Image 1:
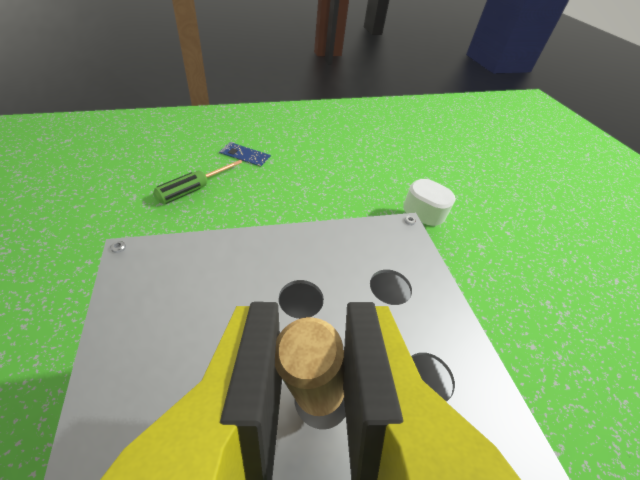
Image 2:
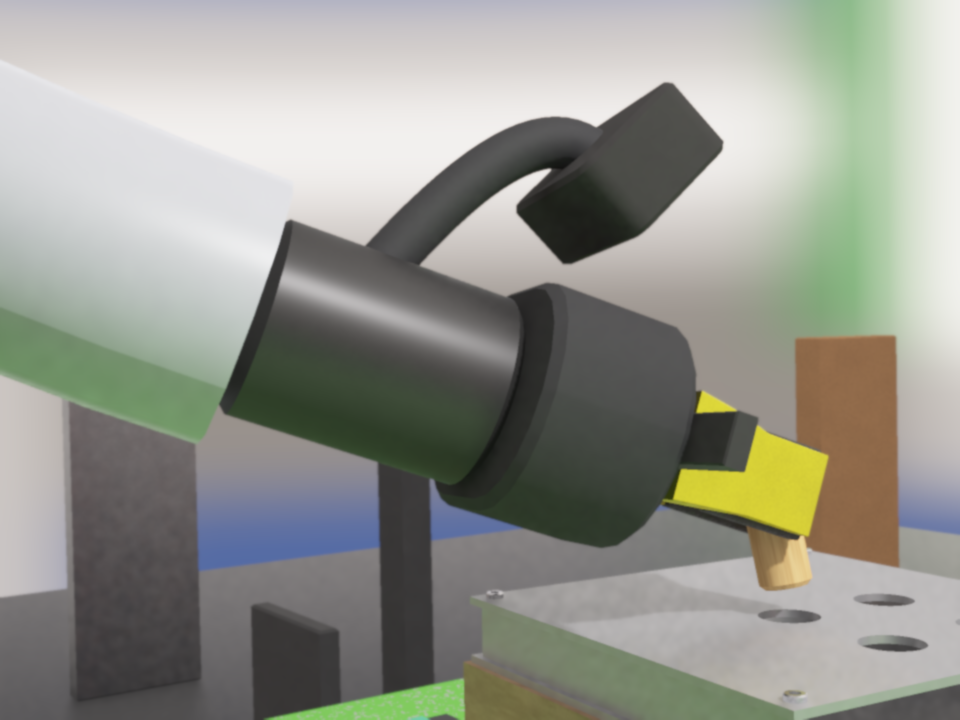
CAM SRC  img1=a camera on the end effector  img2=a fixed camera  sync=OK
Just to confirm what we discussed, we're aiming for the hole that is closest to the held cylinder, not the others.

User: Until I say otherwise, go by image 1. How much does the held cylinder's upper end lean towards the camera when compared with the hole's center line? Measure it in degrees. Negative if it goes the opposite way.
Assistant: +10
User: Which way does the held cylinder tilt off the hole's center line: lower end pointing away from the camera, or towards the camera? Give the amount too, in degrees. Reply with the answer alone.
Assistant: 10° away
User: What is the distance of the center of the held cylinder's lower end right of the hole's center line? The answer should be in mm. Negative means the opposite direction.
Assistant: -2
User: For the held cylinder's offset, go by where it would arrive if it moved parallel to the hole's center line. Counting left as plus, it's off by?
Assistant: 2 mm
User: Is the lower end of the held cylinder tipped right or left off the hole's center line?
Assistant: Right
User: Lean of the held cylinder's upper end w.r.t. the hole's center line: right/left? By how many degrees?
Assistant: 7° left
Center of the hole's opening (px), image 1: (322,398)
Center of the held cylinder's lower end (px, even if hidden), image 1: (319,389)
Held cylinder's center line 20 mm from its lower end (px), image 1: (314,370)
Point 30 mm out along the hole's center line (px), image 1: (334,358)
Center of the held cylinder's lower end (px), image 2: (786,586)
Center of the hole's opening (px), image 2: (789,616)
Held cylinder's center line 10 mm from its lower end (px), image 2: (779,550)
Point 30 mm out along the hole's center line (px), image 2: (787,507)
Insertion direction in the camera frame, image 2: [0.02, 1.00, 0.03]
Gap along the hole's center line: 8 mm
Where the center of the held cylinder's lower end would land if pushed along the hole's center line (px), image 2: (787,614)
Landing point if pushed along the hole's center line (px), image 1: (317,397)
